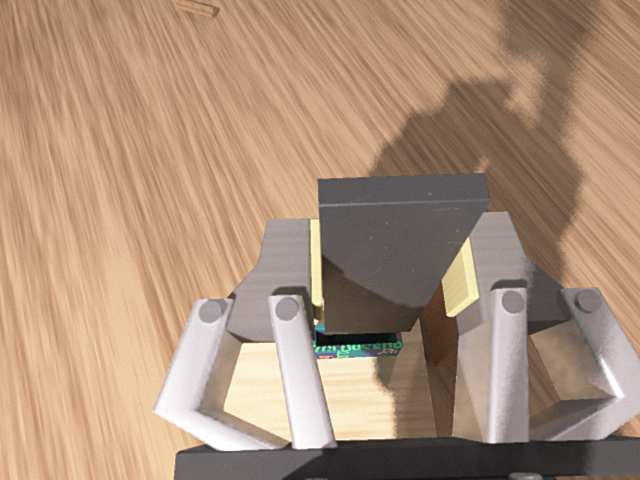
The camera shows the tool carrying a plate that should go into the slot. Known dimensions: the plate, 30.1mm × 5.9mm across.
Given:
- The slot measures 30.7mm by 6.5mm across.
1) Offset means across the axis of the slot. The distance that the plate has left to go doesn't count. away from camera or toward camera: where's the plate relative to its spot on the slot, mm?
away from camera, 1.6 mm
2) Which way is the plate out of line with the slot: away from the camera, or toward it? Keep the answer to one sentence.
It is out of line away from the camera.
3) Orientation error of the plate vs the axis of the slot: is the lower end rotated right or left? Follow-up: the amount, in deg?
0°
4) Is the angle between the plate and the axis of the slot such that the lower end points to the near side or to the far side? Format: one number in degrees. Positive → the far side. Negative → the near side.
+1
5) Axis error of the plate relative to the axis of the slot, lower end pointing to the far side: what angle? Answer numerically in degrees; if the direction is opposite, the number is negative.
+1
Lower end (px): (366, 325)
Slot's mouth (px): (356, 335)
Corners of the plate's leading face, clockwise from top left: (324, 318), (408, 315), (410, 331), (325, 334)
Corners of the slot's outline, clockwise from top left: (315, 329), (395, 325), (397, 342), (315, 346)
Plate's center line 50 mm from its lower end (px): (381, 270)
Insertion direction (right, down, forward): [0.02, 0.46, 0.89]
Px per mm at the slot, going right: 2.7
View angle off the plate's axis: 16°
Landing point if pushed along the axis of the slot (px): (364, 333)
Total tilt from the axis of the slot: 1°
